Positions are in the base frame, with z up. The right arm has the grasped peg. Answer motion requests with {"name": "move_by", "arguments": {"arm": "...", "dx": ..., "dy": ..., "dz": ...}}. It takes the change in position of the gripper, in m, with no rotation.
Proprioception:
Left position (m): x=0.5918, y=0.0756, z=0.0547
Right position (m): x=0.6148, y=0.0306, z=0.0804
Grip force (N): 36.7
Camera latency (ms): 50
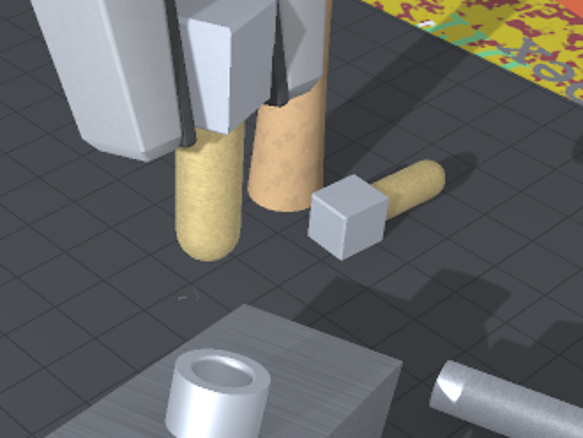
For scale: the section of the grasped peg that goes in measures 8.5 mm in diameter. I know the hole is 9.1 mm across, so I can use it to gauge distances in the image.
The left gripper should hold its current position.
{"name": "move_by", "arguments": {"arm": "left", "dx": 0.0000, "dy": 0.0000, "dz": 0.0000}}
